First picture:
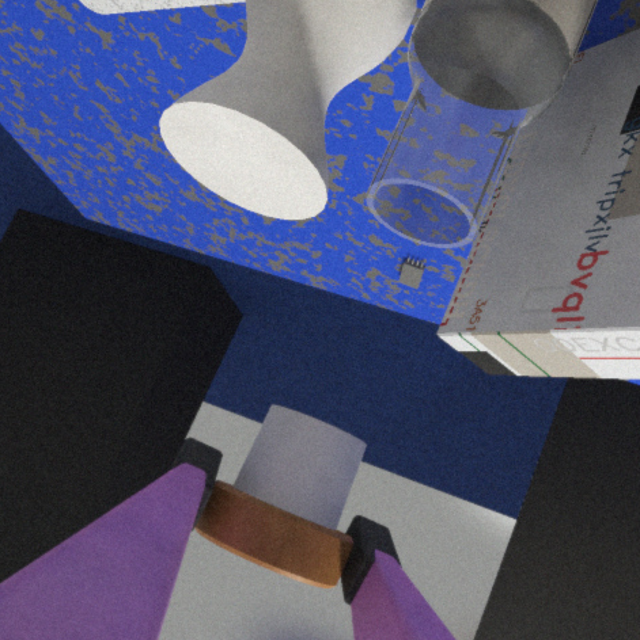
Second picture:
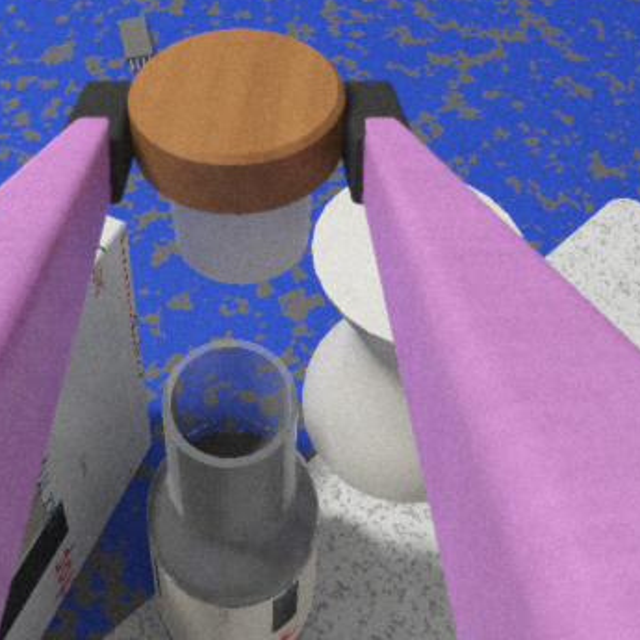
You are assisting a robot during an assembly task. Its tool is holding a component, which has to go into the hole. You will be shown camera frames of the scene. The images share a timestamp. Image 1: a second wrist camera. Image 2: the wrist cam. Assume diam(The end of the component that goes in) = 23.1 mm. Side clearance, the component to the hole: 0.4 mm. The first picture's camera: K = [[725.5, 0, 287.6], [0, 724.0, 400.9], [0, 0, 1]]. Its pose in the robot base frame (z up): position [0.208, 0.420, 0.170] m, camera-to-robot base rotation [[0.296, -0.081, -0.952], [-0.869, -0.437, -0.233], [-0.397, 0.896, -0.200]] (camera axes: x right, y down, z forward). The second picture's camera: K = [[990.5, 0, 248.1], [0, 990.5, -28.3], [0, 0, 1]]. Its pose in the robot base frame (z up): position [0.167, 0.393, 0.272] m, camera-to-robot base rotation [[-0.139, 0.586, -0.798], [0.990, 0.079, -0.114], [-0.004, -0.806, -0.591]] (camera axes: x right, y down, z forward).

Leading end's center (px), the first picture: [318, 425]
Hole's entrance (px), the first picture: [420, 215]
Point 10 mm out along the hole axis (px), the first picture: [404, 251]
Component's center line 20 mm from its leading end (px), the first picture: [282, 513]
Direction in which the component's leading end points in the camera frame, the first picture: [0.39, -0.91, 0.11]
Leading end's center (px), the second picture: [242, 232]
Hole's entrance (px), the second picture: [230, 399]
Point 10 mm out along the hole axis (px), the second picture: [229, 371]
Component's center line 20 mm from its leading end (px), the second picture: [238, 138]
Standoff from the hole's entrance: 56.2 mm
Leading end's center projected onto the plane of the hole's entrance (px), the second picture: [244, 417]
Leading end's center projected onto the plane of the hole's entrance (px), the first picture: [414, 203]
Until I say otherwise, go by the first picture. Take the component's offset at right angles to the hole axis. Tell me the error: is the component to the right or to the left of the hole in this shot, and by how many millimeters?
To the left, 2.3 millimeters
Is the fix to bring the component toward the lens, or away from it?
Away from the lens, 4.1 mm.
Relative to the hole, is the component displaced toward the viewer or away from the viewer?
Toward the viewer
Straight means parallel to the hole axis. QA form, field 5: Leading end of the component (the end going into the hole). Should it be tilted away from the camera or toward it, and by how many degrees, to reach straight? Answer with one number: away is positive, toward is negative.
5°
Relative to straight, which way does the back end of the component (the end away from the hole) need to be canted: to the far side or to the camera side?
Camera side
